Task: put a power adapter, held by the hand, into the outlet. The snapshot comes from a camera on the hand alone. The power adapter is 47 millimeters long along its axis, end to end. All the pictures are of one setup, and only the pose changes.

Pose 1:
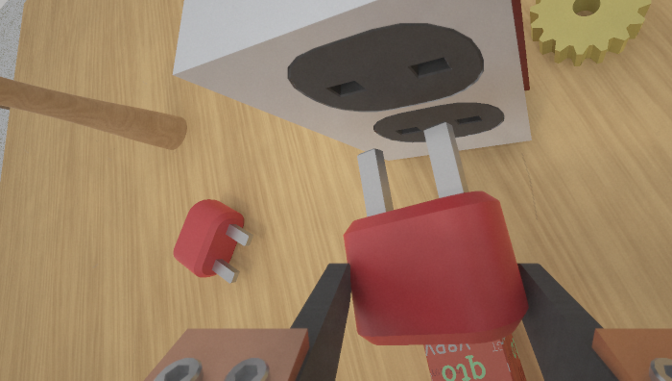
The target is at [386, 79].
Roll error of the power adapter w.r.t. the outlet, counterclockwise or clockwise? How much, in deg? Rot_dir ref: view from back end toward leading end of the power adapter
counterclockwise, 7.2°

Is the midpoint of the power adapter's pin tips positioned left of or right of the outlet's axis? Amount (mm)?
right, 3 mm

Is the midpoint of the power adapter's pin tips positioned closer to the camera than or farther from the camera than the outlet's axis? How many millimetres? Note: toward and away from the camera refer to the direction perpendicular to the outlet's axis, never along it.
farther, 14 mm

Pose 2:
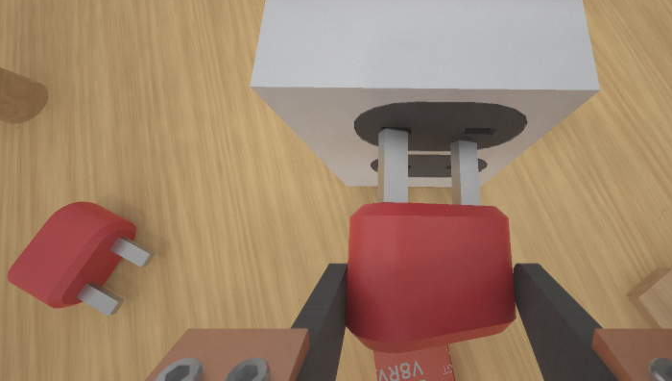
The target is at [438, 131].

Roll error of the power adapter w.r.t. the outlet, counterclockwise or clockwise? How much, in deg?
clockwise, 27.0°

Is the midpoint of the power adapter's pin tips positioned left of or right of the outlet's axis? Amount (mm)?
left, 2 mm

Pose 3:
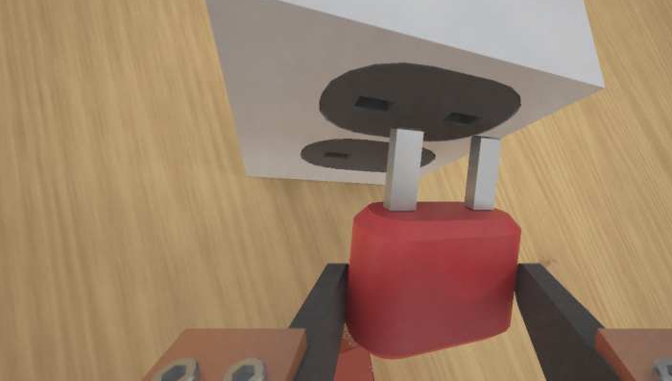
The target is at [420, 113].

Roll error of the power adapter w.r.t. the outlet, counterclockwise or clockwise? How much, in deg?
clockwise, 1.5°

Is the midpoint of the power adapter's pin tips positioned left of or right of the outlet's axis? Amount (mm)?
right, 6 mm

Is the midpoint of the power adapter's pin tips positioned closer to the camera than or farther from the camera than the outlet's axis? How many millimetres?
farther, 4 mm

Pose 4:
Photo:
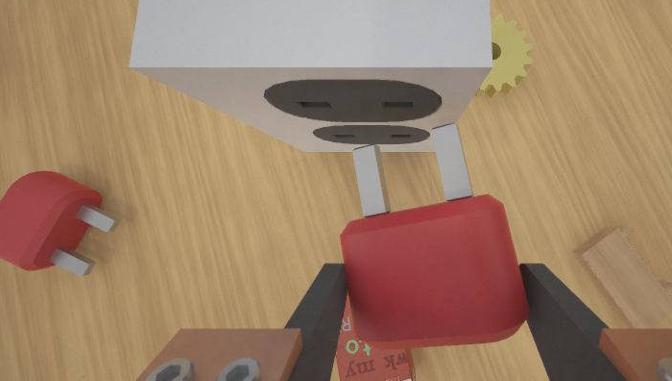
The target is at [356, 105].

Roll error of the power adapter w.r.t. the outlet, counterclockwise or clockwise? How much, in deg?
counterclockwise, 17.7°

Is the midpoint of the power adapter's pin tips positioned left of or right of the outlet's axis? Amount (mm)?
right, 12 mm

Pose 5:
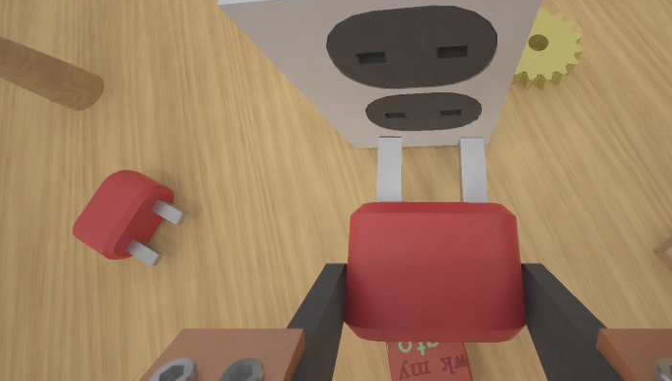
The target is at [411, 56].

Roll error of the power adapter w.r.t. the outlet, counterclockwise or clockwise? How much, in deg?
clockwise, 7.6°

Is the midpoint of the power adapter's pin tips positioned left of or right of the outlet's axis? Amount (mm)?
right, 5 mm

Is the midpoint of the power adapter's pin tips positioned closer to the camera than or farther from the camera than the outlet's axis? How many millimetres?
farther, 8 mm

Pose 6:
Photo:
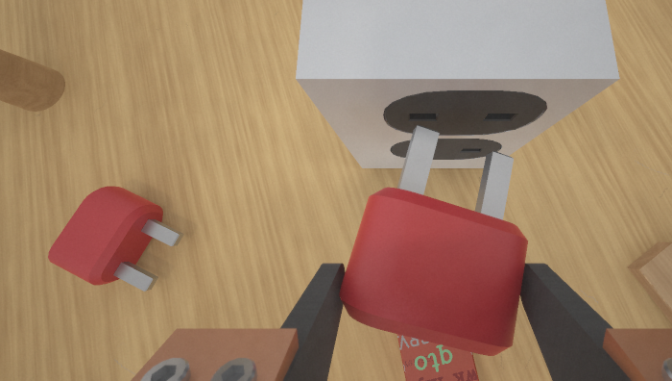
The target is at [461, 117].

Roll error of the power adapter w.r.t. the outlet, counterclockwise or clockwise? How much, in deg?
clockwise, 12.3°

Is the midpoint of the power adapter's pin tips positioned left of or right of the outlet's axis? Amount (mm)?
0 mm

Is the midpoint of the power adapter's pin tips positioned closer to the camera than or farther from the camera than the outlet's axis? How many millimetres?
closer, 2 mm
